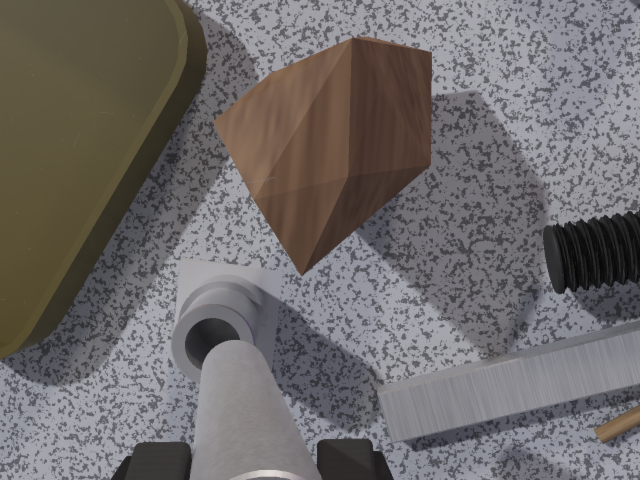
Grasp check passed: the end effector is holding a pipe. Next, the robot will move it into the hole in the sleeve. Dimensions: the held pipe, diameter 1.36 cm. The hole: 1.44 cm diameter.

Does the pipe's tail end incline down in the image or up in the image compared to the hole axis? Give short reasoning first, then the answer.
Leading end at (234,372)
50 mm back along its center line: (244,427)
If it were straight, that would be at (206,467)
The difference has a component of 38.5 px up in the image
At about 6.83 px/mm, that's 38.5 / 6.83 = 5.6 mm
Its tail end leans asin(5.6 / 50) = 6° that way, so its leading end points down in the image
=> Up

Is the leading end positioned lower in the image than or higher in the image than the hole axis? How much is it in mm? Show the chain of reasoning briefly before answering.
Leading end at (234,372), hole at (212,345)
Gap along the axis ≈ 39.9 mm
Pushed straight in, it lands at (247,331)
Its miss has a component of 13.9 px up in the image
Scale that way ≈ 3.81 px/mm
Offset = 13.9 / 3.81 = 3.6 mm
=> Higher, 3.6 mm

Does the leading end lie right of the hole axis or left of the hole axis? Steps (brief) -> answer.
Leading end at (234,372), hole at (212,345)
Gap along the axis ≈ 39.9 mm
Pushed straight in, it lands at (247,331)
Its miss has a component of 34.5 px right
Scale that way ≈ 3.89 px/mm
Offset = 34.5 / 3.89 = 8.9 mm
=> Right

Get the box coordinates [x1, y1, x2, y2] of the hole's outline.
[184, 318, 240, 372]

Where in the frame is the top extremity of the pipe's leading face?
(234,339)

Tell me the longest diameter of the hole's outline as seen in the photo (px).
56 px

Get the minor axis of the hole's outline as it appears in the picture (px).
54 px

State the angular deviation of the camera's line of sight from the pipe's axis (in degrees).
9°

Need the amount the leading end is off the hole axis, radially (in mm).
9.6 mm
